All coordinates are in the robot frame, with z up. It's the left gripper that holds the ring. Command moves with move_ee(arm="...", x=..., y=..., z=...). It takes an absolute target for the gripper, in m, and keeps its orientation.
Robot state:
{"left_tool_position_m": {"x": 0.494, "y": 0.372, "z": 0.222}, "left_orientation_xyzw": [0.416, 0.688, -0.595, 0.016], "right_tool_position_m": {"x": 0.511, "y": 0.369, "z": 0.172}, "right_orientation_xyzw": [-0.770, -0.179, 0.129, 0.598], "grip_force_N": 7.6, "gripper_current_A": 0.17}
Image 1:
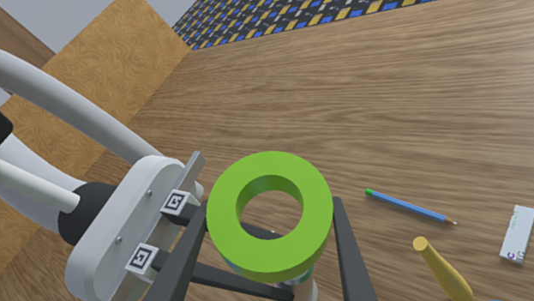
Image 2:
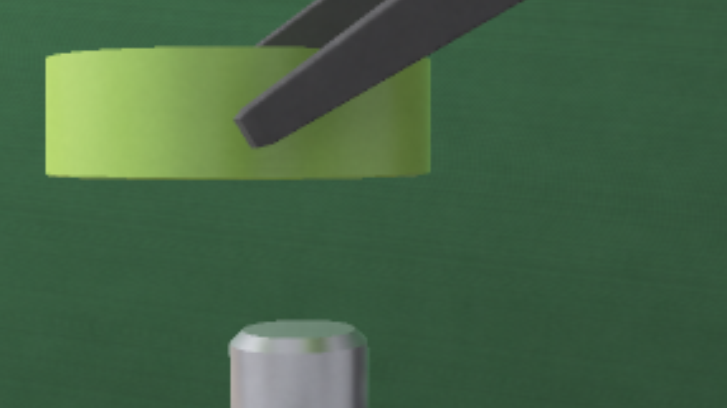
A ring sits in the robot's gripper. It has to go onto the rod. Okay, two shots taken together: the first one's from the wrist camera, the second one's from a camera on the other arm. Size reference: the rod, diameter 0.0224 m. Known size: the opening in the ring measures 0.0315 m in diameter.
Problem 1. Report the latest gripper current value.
0.17 A
